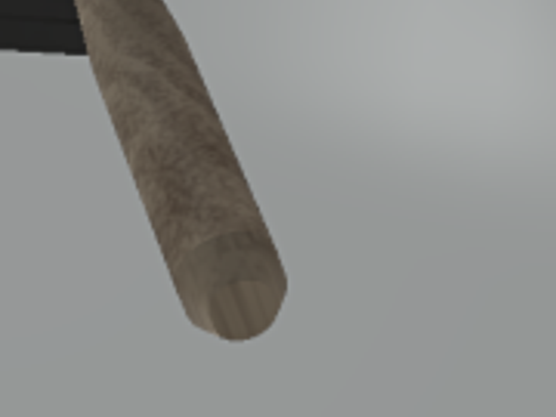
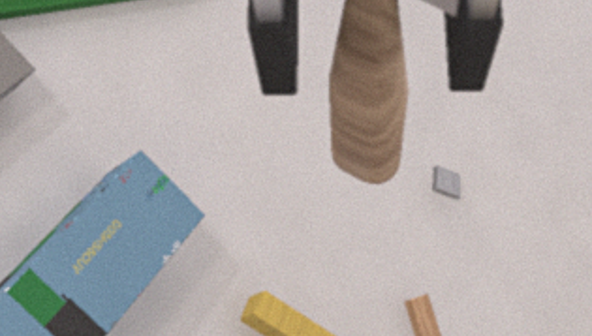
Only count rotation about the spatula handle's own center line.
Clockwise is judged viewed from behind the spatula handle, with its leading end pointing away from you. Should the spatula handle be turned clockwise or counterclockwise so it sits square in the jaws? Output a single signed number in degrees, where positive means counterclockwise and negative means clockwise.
30
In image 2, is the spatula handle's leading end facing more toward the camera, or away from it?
Away
